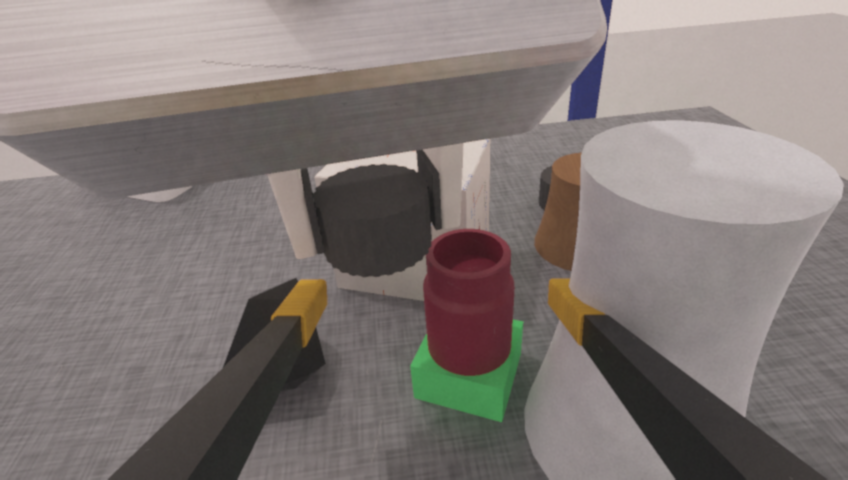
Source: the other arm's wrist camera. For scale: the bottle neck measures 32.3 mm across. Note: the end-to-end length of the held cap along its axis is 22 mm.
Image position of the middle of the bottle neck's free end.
[467, 250]

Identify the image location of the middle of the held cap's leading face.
[378, 243]

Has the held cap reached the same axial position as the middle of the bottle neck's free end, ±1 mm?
No

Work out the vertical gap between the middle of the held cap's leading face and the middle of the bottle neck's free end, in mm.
11.1

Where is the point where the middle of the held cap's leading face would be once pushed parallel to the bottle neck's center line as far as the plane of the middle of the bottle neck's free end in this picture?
[381, 268]

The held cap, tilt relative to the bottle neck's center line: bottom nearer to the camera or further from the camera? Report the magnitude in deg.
0°

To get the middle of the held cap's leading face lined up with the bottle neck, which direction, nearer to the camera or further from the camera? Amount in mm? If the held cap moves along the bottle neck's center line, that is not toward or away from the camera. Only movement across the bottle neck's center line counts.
6.9 mm further

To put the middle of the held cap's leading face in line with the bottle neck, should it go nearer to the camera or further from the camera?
Further
